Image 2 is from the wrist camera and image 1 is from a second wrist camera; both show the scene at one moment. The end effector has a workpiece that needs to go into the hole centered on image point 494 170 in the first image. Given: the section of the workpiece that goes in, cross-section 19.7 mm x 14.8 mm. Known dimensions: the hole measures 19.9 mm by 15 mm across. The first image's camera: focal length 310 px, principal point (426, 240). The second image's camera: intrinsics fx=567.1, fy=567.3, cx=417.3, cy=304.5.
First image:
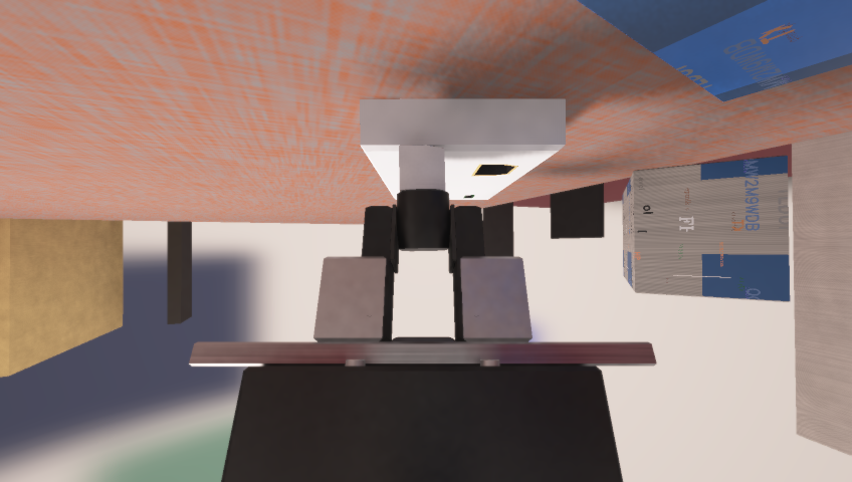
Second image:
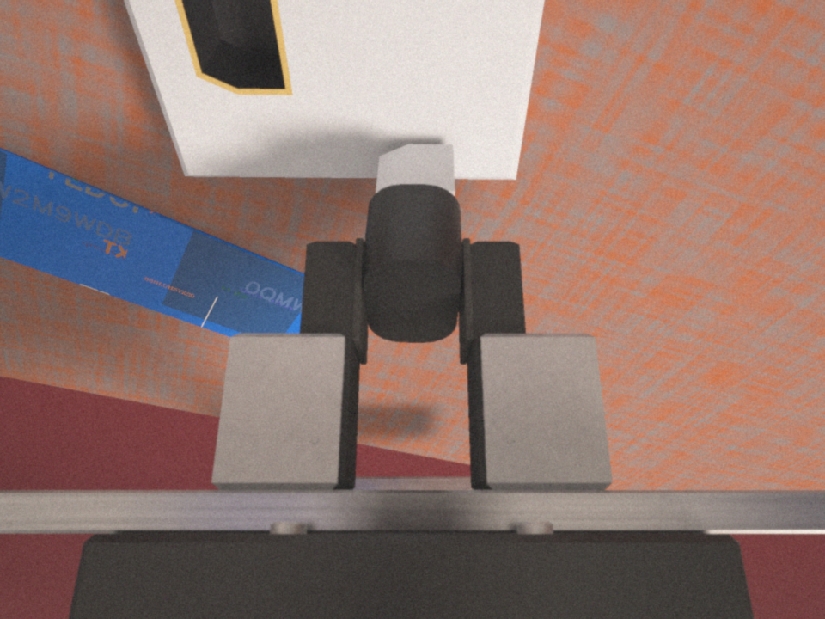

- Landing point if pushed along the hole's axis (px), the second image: (416, 178)
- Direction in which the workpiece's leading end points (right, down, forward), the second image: [0.02, -0.78, 0.63]
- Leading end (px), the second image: (416, 183)
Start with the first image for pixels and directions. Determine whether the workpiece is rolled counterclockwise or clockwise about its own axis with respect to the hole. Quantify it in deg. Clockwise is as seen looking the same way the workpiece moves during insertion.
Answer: 0°
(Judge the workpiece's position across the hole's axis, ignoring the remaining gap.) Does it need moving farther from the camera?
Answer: Yes.
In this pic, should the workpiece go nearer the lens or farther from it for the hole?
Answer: Farther
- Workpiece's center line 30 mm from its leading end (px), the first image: (423, 240)
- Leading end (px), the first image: (422, 155)
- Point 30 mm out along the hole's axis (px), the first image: (494, 237)
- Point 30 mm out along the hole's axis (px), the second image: (185, 122)
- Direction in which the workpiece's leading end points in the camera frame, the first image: [-0.02, -1.00, 0.07]
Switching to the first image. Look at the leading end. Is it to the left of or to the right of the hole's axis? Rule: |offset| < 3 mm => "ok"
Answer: Left
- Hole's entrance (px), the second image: (233, 34)
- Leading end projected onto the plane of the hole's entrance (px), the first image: (422, 150)
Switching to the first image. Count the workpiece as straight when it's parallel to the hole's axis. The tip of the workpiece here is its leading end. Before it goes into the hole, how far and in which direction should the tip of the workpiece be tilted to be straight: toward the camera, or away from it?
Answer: 3° toward the camera
